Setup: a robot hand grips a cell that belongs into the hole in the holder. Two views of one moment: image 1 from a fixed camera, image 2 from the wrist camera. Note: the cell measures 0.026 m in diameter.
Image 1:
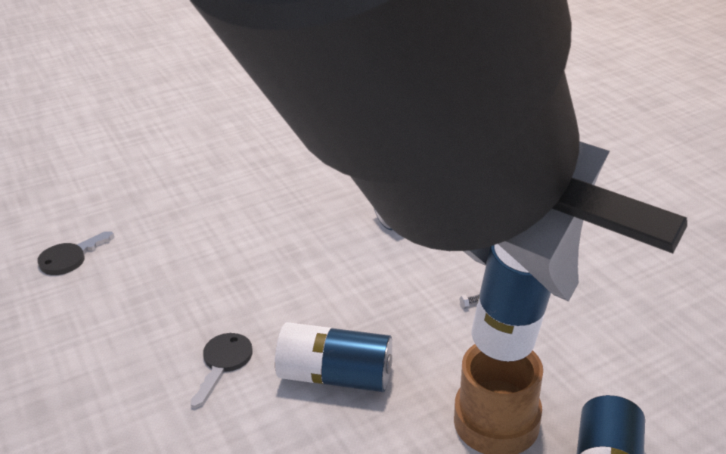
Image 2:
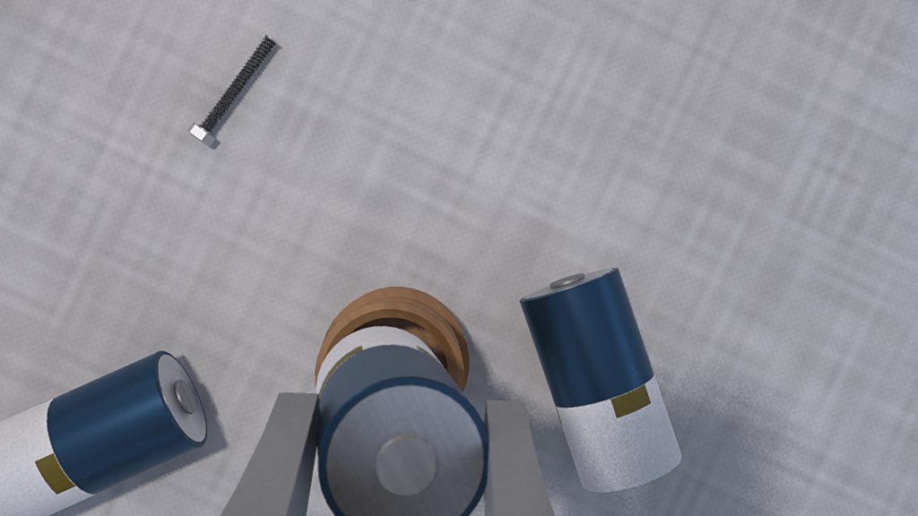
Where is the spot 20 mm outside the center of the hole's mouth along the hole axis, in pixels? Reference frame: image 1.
[506, 331]

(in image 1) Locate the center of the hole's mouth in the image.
[502, 366]

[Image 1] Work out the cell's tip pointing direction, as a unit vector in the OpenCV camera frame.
[-0.05, 0.72, 0.69]

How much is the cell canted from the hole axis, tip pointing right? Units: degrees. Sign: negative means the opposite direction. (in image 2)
-8

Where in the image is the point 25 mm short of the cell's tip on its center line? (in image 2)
[391, 420]

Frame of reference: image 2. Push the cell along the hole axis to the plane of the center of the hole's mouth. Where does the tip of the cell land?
[385, 376]

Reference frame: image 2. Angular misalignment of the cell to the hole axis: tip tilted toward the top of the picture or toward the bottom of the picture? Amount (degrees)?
4 deg up

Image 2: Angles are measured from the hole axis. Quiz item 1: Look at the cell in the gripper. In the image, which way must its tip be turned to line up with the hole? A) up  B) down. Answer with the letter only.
B

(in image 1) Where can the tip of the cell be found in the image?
[503, 335]

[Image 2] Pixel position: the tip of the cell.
[380, 388]

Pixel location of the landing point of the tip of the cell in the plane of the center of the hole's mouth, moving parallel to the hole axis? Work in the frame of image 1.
[500, 365]

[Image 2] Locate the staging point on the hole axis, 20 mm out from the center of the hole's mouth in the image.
[384, 391]

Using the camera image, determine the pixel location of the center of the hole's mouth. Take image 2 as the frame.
[389, 376]

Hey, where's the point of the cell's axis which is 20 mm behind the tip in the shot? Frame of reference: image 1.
[511, 303]

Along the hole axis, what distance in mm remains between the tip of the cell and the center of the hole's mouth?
16.8 mm

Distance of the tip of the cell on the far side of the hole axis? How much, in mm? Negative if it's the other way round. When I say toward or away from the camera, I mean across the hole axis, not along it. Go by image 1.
+0.5
